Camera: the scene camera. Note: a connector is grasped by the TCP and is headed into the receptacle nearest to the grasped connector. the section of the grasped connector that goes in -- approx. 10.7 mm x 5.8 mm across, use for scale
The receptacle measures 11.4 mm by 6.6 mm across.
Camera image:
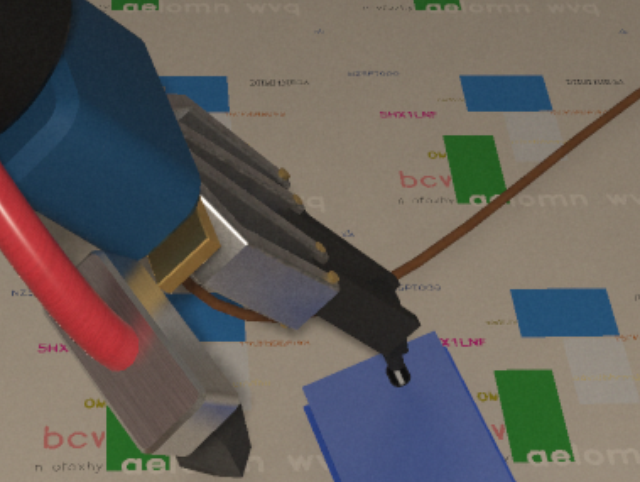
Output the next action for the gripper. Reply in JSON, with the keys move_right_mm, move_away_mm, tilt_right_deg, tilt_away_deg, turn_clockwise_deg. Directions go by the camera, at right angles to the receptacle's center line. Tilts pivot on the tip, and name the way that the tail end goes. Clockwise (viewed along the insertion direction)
{"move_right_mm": -0.1, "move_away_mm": 1.6, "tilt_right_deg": -7, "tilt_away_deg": -1, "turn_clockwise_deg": 0}

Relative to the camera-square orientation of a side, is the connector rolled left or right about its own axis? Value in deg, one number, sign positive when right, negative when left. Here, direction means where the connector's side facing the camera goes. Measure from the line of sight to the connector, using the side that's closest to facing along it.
+12

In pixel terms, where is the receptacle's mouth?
(398, 373)

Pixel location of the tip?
(393, 361)

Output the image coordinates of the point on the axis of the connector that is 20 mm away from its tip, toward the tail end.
(387, 324)

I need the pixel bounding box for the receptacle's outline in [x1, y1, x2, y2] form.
[387, 362, 408, 385]

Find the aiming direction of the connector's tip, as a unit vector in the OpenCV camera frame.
[0.15, 0.73, 0.66]

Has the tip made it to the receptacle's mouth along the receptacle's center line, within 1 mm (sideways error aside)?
No

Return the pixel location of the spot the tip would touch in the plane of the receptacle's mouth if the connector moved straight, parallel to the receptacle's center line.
(399, 376)

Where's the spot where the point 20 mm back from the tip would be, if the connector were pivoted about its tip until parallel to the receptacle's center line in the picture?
(381, 326)
